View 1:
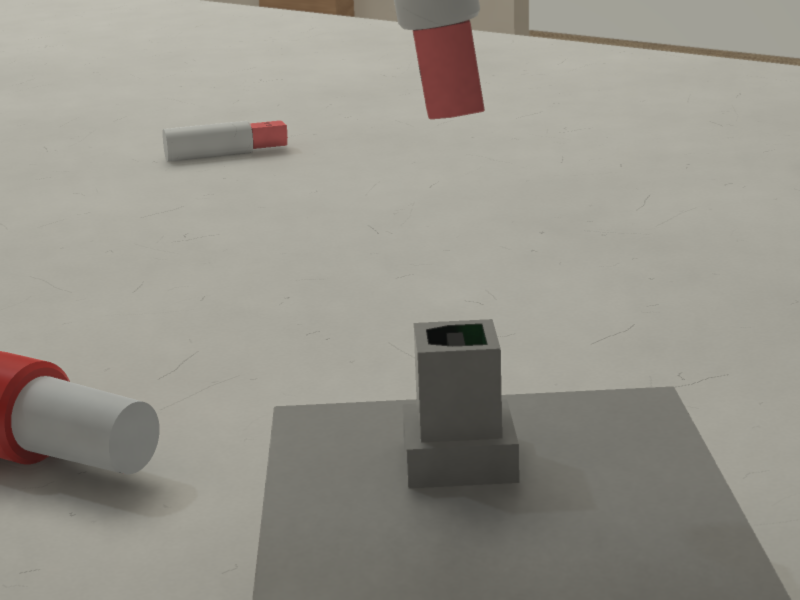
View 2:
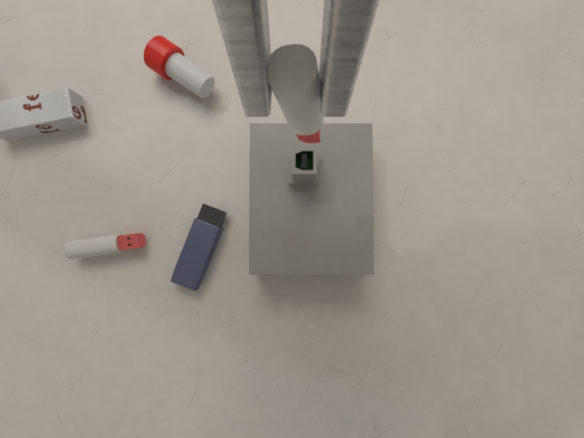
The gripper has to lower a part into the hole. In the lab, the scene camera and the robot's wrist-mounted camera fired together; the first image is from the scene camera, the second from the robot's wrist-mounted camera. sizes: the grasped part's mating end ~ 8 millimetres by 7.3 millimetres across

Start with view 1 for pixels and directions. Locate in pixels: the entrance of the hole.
[455, 335]

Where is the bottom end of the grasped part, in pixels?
[455, 110]

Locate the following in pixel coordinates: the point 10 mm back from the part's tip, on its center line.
[442, 35]

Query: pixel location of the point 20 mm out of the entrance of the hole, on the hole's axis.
[451, 192]

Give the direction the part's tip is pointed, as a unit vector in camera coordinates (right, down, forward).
[0.18, 0.93, 0.33]

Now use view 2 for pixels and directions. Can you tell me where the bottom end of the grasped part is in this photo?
[309, 131]

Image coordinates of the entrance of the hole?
[304, 160]

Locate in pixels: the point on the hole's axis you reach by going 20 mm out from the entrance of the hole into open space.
[305, 148]

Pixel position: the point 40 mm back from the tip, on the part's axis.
[291, 69]

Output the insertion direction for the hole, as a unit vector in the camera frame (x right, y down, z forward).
[0.00, 0.04, 1.00]

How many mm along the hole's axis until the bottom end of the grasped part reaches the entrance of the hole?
30.4 mm

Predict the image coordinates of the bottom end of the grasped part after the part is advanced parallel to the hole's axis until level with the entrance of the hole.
[306, 154]

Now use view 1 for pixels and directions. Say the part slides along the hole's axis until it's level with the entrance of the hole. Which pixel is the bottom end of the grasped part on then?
[461, 328]

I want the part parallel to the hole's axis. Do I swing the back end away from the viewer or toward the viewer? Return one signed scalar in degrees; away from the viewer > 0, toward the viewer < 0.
1

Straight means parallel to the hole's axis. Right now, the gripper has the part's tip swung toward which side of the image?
Right

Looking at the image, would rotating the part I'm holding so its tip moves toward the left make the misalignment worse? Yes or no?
No

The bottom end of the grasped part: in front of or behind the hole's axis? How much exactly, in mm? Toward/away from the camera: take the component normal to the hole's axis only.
behind, 2.8 mm

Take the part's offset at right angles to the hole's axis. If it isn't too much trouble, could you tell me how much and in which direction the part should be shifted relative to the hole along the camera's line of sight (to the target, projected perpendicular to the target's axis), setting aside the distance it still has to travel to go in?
2.8 mm toward the camera
